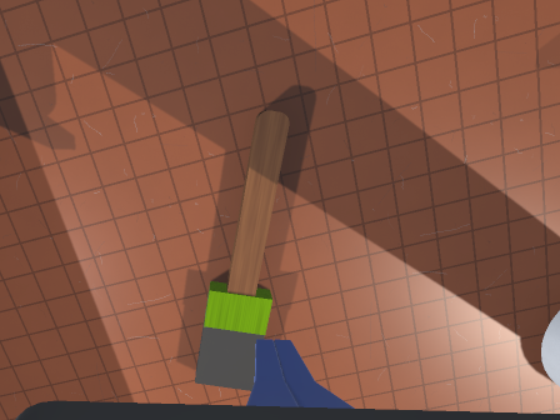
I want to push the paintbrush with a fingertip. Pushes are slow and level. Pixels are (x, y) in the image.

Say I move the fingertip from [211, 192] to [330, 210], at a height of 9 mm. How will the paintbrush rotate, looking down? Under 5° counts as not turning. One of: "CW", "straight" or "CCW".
CW
